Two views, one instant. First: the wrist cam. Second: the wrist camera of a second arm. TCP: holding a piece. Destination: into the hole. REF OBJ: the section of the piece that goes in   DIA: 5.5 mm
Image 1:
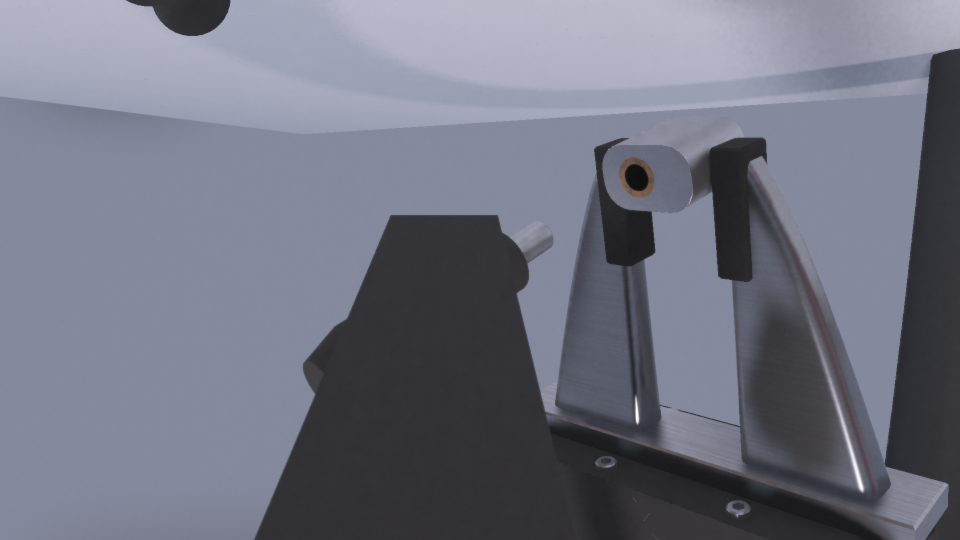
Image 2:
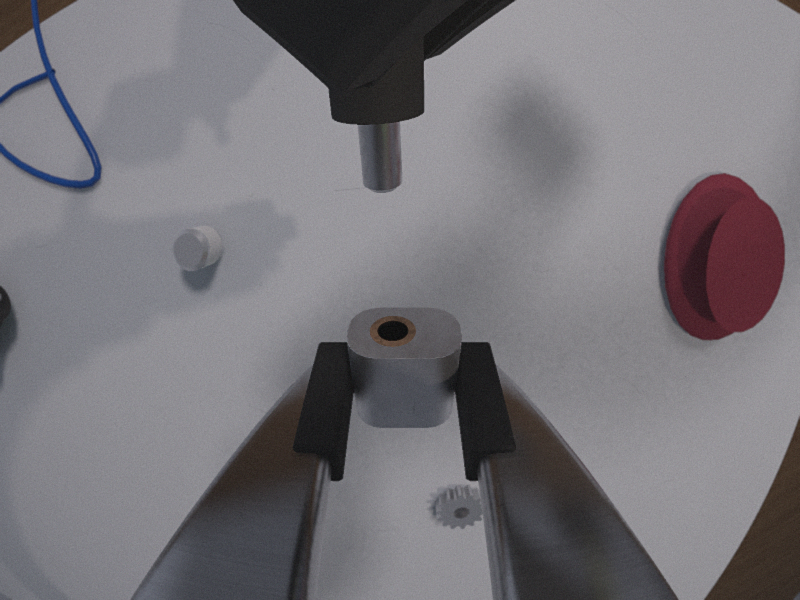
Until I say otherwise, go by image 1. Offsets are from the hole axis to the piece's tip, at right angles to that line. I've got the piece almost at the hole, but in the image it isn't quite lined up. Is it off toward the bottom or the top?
bottom
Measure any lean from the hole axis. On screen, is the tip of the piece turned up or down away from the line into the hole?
up
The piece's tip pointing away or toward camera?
toward
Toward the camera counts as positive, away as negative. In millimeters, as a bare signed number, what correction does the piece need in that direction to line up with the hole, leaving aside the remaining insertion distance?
1.4
